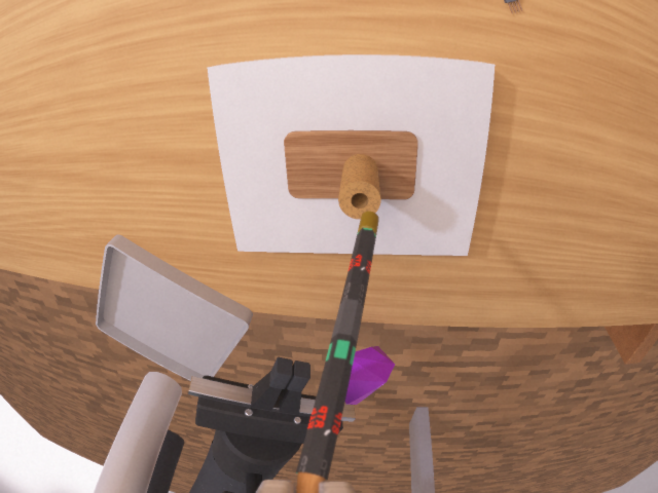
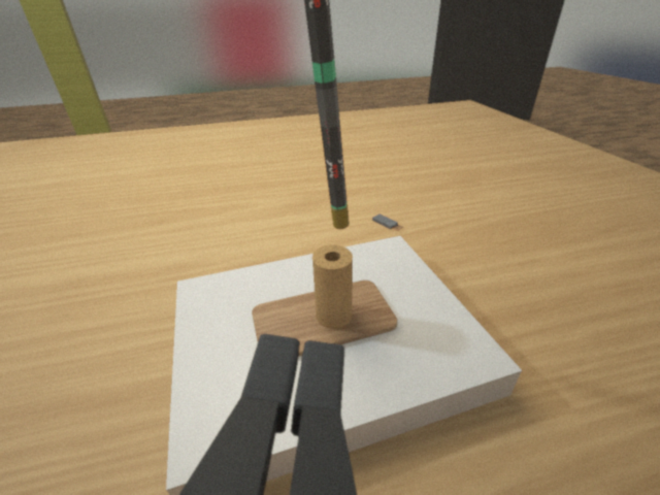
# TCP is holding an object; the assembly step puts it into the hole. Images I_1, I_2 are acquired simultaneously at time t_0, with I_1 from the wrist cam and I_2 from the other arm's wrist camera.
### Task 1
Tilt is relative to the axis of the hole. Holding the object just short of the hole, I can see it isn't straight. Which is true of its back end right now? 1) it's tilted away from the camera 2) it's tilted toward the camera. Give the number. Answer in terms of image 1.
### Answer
1
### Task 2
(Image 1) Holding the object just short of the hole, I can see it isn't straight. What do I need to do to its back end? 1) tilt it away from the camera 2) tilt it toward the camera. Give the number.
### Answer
2
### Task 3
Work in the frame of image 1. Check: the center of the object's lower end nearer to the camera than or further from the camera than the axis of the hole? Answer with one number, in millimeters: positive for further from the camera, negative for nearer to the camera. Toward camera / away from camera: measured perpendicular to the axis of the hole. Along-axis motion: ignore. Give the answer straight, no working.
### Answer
-0.2
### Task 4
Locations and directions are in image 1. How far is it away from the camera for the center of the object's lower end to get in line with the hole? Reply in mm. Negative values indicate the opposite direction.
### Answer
0.2
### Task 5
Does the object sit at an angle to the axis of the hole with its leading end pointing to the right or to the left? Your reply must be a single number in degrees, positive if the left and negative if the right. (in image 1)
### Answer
-7
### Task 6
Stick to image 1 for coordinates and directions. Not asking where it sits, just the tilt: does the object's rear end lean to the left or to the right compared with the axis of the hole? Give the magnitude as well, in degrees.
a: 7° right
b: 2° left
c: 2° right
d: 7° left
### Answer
d
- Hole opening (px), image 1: [359, 200]
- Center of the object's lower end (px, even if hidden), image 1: [370, 217]
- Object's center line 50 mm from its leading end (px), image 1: [353, 298]
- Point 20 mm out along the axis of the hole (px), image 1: [359, 219]
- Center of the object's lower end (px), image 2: [341, 225]
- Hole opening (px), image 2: [332, 256]
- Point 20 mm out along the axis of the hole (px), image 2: [331, 224]
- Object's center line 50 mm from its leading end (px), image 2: [331, 132]
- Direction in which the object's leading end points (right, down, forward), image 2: [0.10, 0.72, 0.69]
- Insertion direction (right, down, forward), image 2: [0.02, 0.82, 0.57]
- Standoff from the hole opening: 18.0 mm
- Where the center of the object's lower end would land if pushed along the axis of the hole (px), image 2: [341, 254]
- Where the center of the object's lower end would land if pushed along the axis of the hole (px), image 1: [369, 200]
